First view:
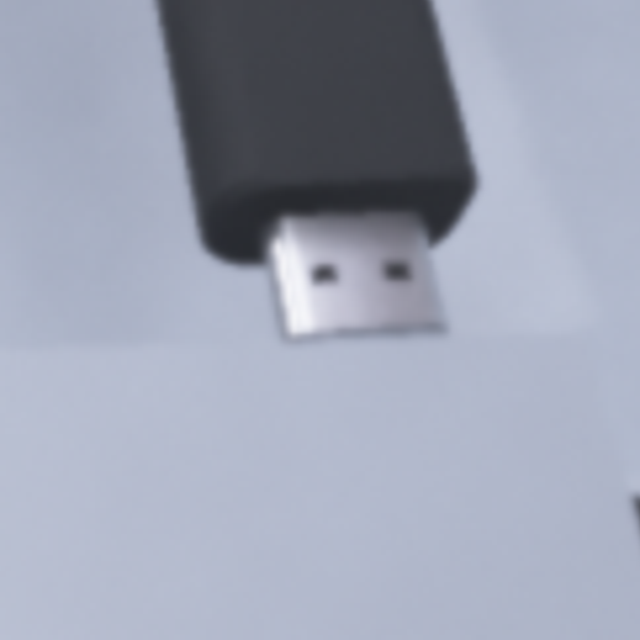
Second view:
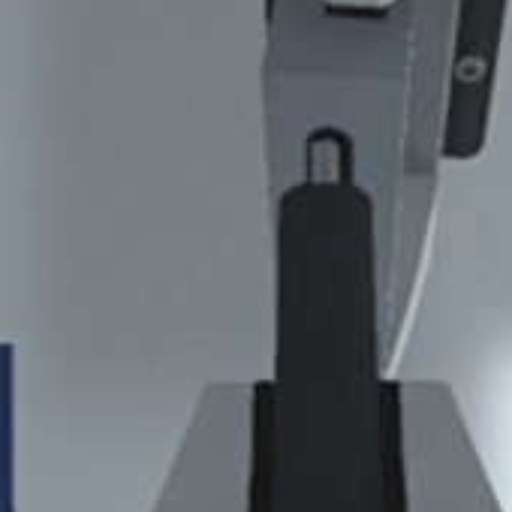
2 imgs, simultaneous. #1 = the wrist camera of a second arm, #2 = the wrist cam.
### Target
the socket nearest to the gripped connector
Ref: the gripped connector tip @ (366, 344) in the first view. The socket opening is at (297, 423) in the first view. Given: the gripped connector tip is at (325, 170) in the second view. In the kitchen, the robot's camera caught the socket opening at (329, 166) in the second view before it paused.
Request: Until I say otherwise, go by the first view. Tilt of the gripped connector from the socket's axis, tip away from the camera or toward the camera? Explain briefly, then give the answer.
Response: Tip at (366, 344)
10 mm back along its center line: (328, 173)
If it were straight, that would be at (330, 186)
The difference has a component of 13.4 px toward the camera
At about 12.01 px/mm, that's 13.4 / 12.01 = 1.1 mm
Its rear end leans asin(1.1 / 10) = 6° that way, so its tip points away from the camera
=> away
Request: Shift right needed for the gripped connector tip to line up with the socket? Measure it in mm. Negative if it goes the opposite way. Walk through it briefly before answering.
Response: Tip at (366, 344), socket at (297, 423)
Gap along the axis ≈ 4.5 mm
Pushed straight in, it lands at (383, 420)
Its miss has a component of 84.6 px right
Scale that way ≈ 21.68 px/mm
Offset = 84.6 / 21.68 = 3.9 mm
=> -3.9
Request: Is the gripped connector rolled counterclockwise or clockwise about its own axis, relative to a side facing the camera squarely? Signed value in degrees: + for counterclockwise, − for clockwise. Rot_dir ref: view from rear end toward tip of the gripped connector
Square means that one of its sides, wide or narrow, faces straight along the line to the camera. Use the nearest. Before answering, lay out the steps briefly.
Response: Across its tip, its midline runs from (283, 349) to (448, 339)
Square to the camera, that would run from (282, 363) to (452, 324)
So it's rolled about 21° counterclockwise
=> 21
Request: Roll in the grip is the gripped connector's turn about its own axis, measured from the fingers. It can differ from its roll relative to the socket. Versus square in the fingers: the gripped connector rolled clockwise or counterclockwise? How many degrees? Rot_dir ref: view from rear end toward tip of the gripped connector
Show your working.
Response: Across its tip, its midline runs from (283, 349) to (448, 339)
Square in the fingers, that would run from (283, 349) to (448, 339)
So it's rolled about 0°
=> 0°
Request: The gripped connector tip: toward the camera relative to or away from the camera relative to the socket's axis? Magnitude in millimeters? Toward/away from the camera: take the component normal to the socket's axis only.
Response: away, 1.4 mm
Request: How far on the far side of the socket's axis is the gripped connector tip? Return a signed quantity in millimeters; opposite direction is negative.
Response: 1.4
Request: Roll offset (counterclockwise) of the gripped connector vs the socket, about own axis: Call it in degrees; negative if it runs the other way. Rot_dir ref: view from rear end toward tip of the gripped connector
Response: 0
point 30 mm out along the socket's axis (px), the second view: (293, 430)
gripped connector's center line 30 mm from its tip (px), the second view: (327, 460)
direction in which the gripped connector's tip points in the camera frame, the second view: [-0.01, -0.86, 0.51]
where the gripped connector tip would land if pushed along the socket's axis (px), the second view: (330, 135)
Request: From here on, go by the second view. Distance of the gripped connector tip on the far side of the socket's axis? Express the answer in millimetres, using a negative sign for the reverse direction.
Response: -4.1
